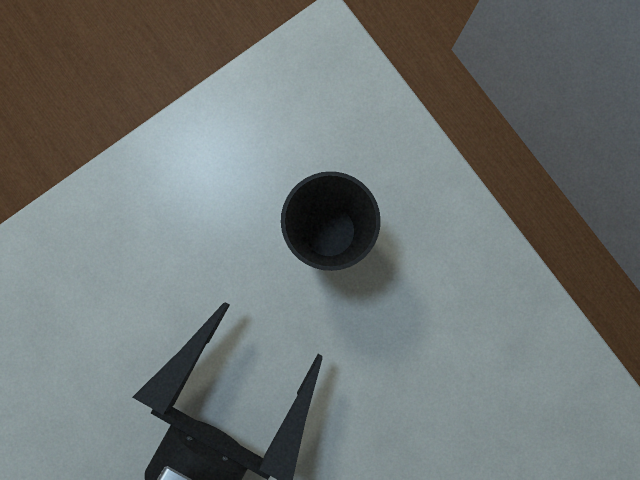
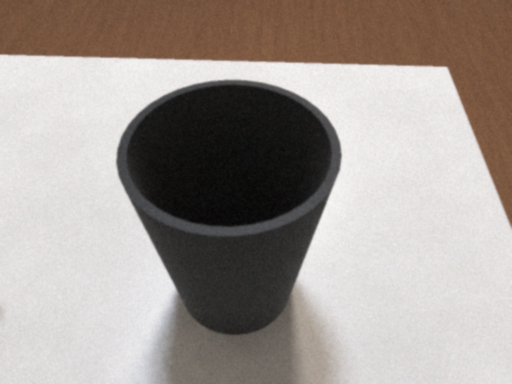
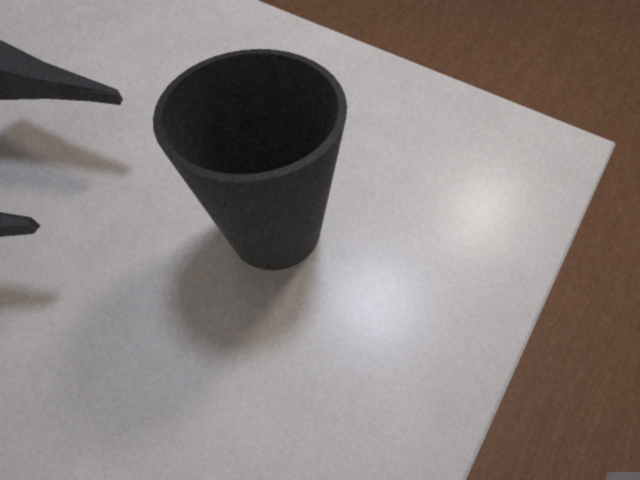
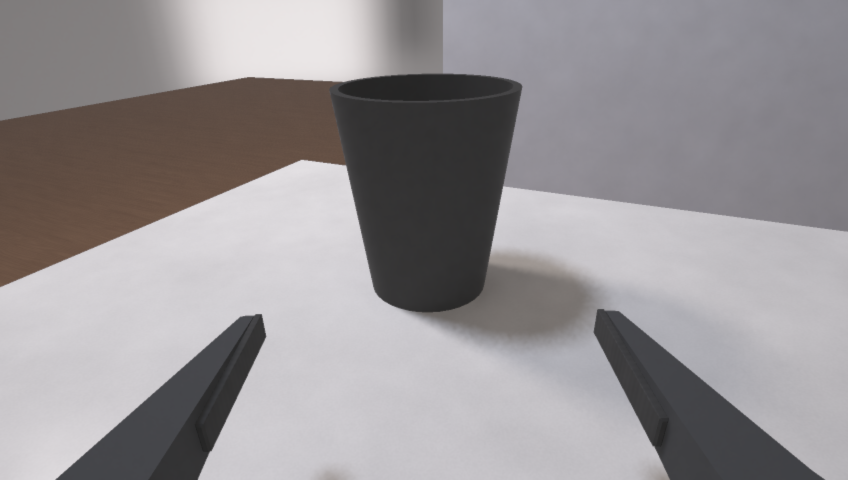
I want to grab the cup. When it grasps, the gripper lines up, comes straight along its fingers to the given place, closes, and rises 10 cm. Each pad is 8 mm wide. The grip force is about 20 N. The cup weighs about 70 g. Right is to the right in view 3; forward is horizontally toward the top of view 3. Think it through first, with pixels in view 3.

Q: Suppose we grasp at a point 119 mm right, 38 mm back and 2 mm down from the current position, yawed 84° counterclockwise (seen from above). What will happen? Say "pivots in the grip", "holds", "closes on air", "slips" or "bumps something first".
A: Open fingertips: (216, 191) and (386, 232)
Their height above the table: 47 mm
Way in: a finger hits the cup at (203, 205).
Answer: bumps something first
